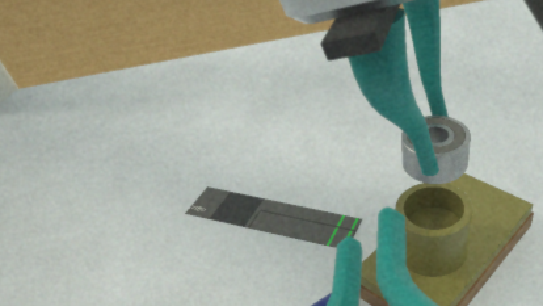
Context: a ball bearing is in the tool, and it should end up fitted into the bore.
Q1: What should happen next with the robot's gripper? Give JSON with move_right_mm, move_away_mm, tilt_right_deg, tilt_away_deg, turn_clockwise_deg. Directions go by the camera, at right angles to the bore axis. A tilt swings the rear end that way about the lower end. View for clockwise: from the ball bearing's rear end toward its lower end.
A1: {"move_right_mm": 0.1, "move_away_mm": -0.2, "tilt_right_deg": 0, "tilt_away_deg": 0, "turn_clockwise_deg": 0}
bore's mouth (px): x=433, y=207
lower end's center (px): x=435, y=161
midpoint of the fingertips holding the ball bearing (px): x=437, y=148
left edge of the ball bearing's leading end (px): x=402, y=161
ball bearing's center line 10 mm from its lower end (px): x=435, y=144
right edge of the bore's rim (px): x=464, y=208
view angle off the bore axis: 45.4°
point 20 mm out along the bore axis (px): x=434, y=177
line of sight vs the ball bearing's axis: 50.9°
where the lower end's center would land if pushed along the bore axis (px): x=433, y=207
